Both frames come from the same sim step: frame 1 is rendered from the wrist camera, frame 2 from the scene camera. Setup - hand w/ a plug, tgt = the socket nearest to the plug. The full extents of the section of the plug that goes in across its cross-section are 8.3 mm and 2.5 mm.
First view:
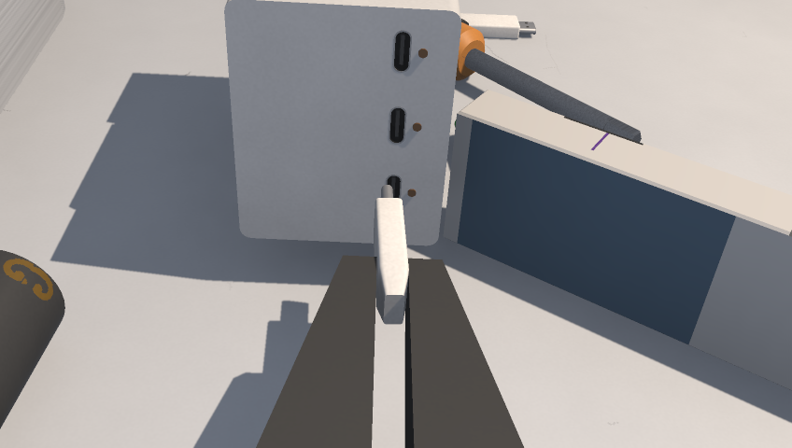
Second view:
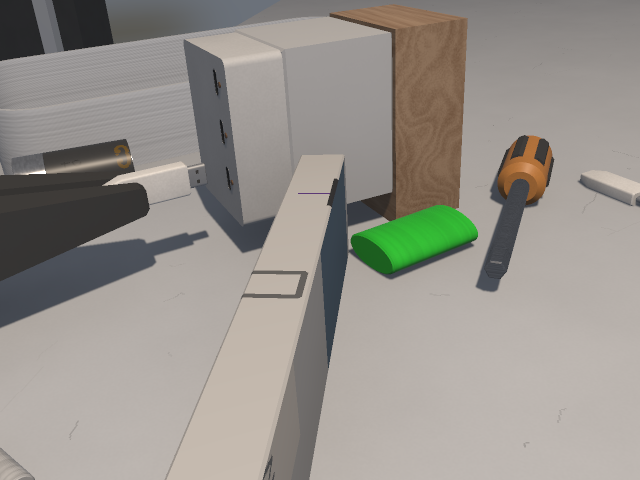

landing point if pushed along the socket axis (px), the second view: x=225, y=168
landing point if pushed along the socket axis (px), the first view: x=386, y=179
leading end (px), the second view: x=205, y=173
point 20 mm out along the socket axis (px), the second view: x=174, y=190
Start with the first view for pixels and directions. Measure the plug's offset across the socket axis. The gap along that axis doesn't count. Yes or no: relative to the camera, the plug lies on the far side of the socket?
No
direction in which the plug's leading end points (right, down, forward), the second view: [0.87, -0.27, 0.41]
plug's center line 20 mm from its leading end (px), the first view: x=390, y=256
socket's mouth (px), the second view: x=228, y=178
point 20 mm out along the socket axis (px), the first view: x=392, y=245
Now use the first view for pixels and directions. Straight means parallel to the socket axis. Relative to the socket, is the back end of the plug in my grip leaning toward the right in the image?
Yes
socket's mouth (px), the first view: x=393, y=191
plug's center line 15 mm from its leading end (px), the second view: x=165, y=183
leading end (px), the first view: x=386, y=199
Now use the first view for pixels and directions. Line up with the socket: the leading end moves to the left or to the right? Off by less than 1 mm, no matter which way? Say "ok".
right
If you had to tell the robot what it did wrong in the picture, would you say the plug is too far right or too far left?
I'd say it's too far left.
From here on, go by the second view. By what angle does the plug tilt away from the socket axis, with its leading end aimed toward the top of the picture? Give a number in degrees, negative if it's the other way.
+1
